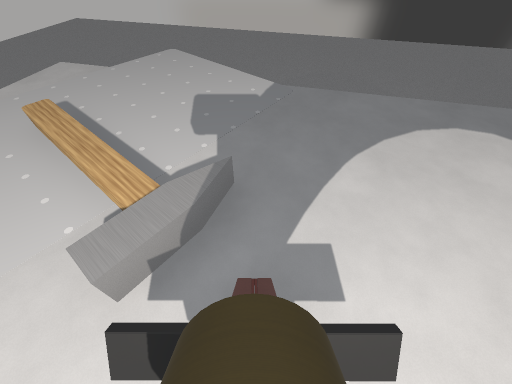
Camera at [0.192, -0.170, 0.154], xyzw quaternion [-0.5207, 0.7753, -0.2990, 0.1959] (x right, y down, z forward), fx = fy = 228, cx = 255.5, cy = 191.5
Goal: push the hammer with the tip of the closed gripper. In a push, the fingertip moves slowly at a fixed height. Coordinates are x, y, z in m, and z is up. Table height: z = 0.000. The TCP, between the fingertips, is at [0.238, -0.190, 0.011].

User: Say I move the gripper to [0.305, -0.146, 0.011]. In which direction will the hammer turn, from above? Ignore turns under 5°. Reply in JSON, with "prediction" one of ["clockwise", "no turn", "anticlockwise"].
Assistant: {"prediction": "no turn"}

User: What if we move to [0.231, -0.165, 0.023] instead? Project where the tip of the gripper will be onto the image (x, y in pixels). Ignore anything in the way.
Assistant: [216, 309]

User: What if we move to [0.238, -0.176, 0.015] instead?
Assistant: [232, 292]
